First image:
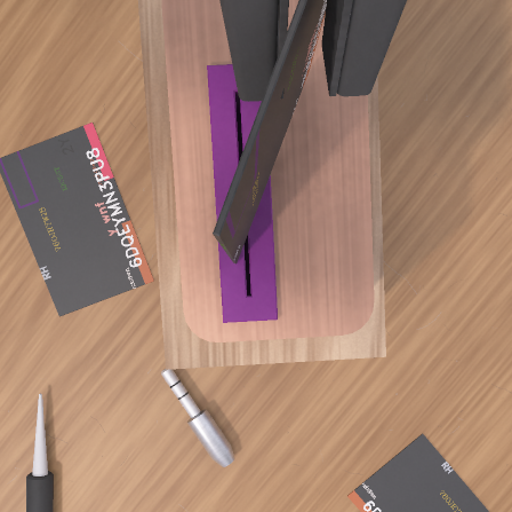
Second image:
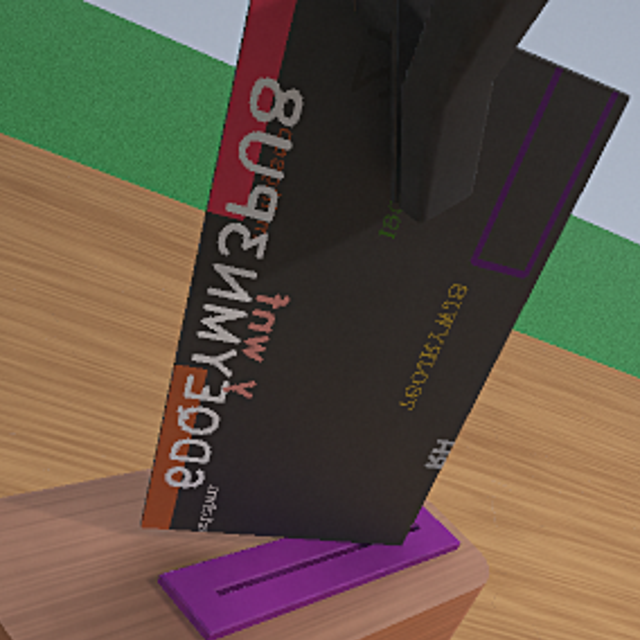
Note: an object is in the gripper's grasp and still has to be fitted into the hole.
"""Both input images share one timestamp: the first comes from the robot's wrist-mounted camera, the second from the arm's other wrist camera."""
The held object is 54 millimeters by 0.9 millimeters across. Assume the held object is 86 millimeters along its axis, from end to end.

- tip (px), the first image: (270, 169)
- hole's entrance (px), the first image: (243, 195)
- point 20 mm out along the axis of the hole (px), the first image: (242, 181)
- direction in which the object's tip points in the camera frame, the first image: [-0.01, -0.11, 0.99]
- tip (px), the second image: (280, 536)
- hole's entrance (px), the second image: (329, 555)
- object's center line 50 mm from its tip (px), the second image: (369, 297)
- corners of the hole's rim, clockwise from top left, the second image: (221, 587), (413, 525), (416, 529), (225, 592)
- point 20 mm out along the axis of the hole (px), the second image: (363, 475)
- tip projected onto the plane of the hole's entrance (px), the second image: (280, 537)
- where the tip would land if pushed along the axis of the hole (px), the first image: (270, 169)
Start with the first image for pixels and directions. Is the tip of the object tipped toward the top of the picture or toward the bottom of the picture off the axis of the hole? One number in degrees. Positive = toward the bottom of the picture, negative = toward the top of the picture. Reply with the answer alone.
0.0
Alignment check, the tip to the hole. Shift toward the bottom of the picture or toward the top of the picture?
down
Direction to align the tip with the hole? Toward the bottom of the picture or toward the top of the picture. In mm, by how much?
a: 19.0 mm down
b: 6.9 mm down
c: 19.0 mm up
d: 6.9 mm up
b
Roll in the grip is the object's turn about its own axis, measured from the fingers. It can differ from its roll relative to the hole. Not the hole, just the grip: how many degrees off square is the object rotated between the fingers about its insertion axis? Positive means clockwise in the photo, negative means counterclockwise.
24.4°
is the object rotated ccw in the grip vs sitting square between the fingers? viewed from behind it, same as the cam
no
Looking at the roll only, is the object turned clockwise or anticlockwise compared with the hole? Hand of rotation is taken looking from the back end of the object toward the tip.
clockwise
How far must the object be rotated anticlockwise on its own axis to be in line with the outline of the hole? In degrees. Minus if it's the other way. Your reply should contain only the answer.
+24.3
